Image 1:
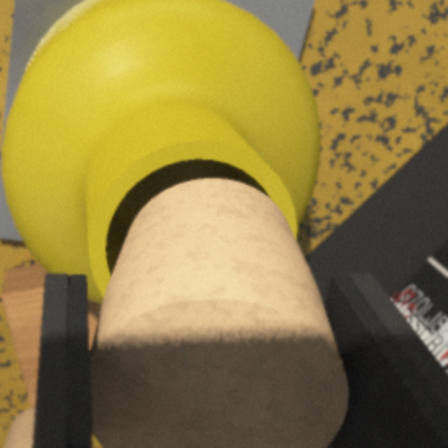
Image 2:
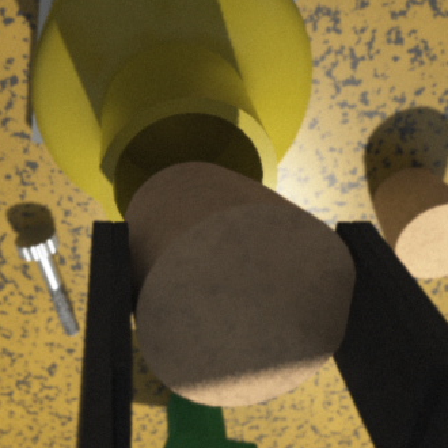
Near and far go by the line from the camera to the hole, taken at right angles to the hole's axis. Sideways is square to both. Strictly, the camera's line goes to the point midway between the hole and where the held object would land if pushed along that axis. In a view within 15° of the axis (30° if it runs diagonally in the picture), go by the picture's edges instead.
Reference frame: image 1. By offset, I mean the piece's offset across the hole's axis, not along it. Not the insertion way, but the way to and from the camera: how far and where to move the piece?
2.7 mm farther from the camera

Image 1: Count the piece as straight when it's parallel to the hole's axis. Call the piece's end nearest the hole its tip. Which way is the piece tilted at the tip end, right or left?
Right

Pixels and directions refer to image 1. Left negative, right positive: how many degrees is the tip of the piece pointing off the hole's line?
11.8°

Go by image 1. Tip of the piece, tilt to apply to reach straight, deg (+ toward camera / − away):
-6.6°

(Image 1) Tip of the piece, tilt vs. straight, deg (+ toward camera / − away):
6.6°

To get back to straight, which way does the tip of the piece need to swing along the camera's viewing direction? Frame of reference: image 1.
Away from the camera

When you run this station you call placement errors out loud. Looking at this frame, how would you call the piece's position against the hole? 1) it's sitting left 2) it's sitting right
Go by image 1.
2

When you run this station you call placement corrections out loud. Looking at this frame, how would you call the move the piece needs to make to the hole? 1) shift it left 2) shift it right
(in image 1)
1

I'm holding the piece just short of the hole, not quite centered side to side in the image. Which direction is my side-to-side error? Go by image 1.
Rightward.
